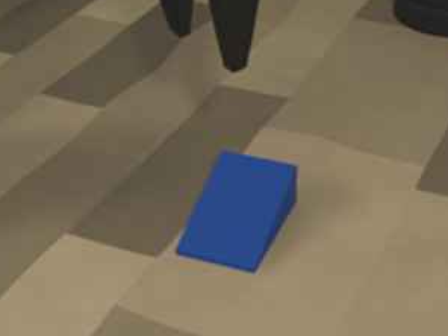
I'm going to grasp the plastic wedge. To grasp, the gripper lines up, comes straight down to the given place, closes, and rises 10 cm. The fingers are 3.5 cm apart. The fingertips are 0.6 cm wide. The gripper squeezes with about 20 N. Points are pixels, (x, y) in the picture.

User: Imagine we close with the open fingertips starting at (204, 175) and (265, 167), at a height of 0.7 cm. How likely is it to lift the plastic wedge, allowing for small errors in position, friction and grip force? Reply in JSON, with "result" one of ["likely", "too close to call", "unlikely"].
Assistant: {"result": "unlikely"}
